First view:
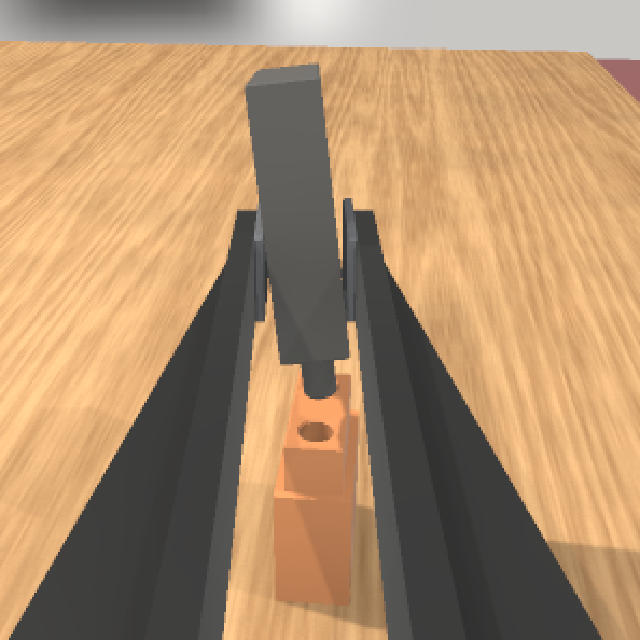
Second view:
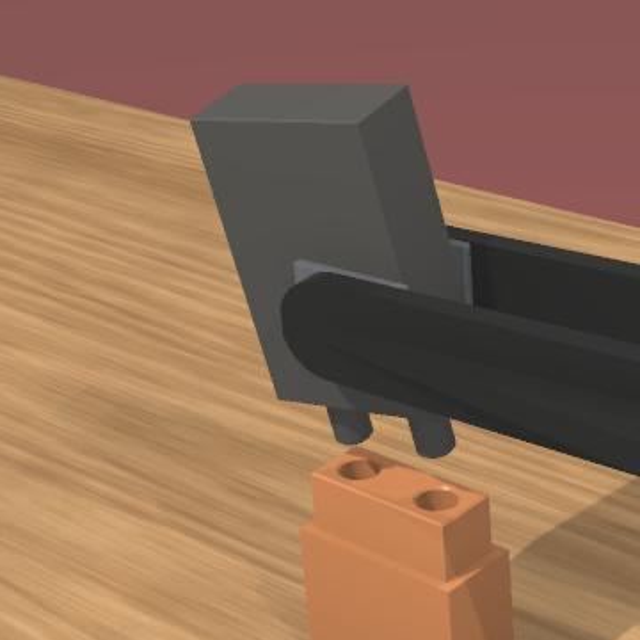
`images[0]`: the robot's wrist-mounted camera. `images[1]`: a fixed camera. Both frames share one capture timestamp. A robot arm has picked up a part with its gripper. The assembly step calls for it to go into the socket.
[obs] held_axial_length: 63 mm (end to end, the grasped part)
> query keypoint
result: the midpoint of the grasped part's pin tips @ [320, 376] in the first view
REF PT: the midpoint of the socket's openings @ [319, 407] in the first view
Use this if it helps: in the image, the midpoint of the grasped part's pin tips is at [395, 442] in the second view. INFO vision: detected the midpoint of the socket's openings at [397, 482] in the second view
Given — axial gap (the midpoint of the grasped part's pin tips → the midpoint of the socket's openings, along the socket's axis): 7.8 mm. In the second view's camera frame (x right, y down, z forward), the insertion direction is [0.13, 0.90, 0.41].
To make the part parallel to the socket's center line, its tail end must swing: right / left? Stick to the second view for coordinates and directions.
Right
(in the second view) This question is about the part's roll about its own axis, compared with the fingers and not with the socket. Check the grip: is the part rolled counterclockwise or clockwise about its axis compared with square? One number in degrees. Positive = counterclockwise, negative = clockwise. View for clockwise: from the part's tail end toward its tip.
0
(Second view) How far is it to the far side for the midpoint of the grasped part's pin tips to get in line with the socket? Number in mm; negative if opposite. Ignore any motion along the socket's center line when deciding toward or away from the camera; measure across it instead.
0
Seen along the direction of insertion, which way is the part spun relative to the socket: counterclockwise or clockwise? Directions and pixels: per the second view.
It's spun counterclockwise.
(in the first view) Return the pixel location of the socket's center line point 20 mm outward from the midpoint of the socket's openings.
[320, 324]
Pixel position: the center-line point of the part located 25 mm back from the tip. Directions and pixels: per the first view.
[307, 262]
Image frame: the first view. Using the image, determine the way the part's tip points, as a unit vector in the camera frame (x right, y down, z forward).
[0.11, 0.96, 0.26]
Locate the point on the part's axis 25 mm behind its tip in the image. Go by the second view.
[357, 313]
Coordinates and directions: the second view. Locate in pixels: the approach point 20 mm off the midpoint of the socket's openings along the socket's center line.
[389, 378]
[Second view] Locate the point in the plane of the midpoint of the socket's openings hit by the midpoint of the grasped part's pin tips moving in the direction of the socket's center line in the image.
[398, 482]
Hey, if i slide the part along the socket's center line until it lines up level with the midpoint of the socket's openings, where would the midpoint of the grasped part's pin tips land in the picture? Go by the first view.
[320, 407]
